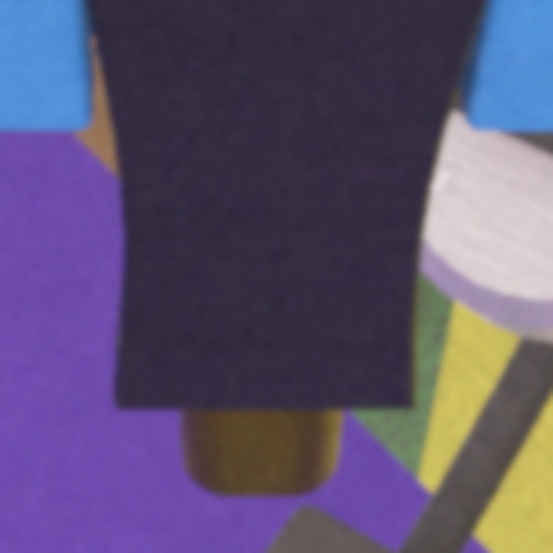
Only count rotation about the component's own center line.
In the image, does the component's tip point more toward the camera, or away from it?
Away
